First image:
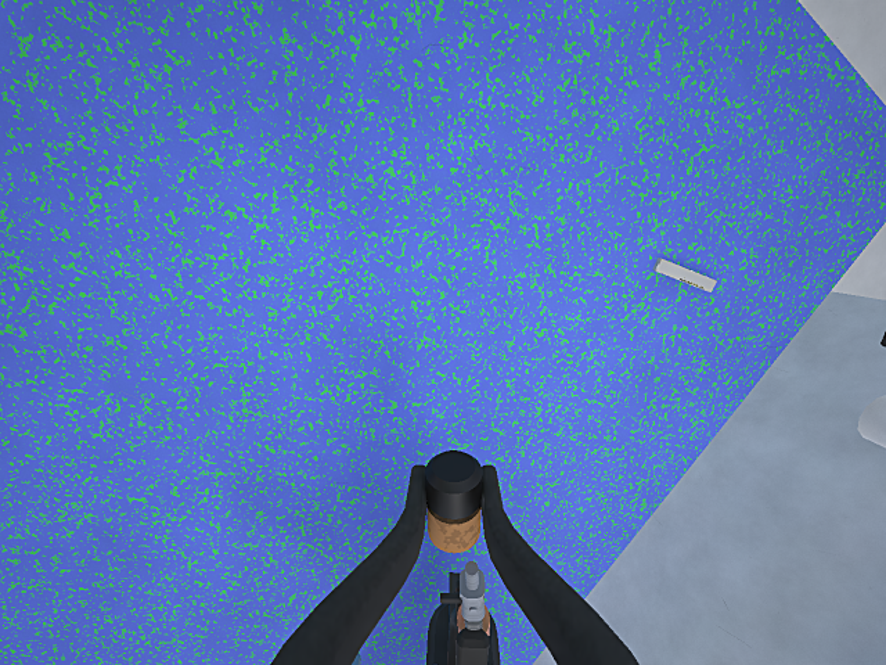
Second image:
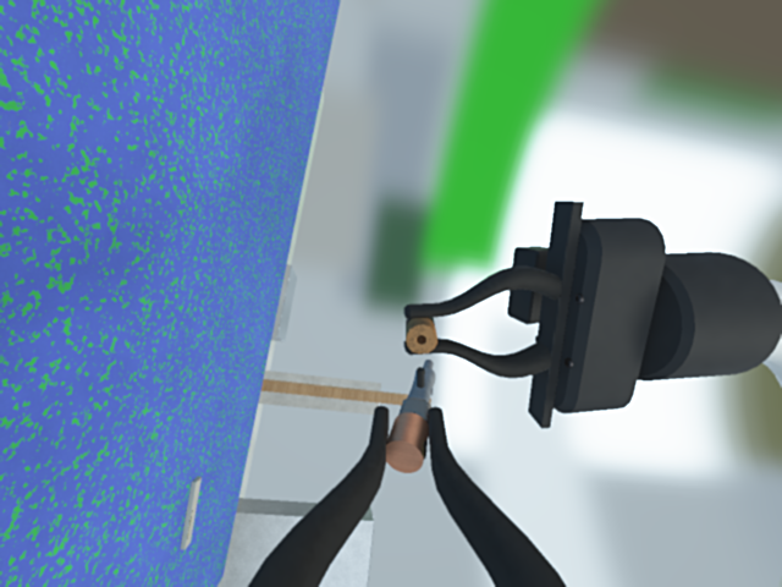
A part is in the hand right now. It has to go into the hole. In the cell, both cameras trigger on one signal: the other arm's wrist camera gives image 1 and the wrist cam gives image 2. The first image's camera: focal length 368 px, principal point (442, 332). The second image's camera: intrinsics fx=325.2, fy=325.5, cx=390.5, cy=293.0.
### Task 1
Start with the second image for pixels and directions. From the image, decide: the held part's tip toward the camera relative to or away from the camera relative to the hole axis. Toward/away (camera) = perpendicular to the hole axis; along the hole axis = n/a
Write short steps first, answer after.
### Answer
The second image: tip at (428, 363), hole at (421, 339)
The first image: tip at (471, 568), hole at (454, 529)
Let g be the gap along the axis, d the offset away from the second image's camera, and s the offset to the right in the second image
s ≈ 2.3 mm
In the second image it looks 10.3 mm out along the axis: 0.42 g + 0.91 d - 0.02 s = 10.3
In the first image it looks 10.1 mm out along the axis: 0.61 g + 0.09 d + 0.79 s = 10.1
Solving: g = 12.8 mm, d = 5.5 mm
Answer: Away

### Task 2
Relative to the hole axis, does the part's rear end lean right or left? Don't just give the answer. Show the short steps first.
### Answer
Tip at (428, 363)
50 mm back along its center line: (404, 450)
If it were straight, that would be at (439, 448)
The difference has a component of 34.6 px left
At about 3.43 px/mm, that's 34.6 / 3.43 = 10.1 mm
Its rear end leans asin(10.1 / 50) = 12° that way, so its tip points right
Answer: Left

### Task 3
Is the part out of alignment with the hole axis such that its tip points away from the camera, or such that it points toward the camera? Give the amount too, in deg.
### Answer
1° toward
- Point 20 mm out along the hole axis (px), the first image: (454, 573)
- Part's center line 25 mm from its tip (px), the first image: (472, 601)
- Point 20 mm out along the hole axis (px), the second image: (423, 360)
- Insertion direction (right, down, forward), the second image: [0.05, -0.29, 0.96]
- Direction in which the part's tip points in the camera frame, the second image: [0.25, -0.32, 0.91]
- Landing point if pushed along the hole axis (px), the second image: (427, 349)
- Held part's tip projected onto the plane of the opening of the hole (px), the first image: (472, 538)

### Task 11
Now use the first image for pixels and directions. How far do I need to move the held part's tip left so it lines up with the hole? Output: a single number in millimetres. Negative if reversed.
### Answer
5.2

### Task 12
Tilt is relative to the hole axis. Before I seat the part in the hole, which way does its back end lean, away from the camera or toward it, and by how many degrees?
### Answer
Away from the camera, by 12 degrees.
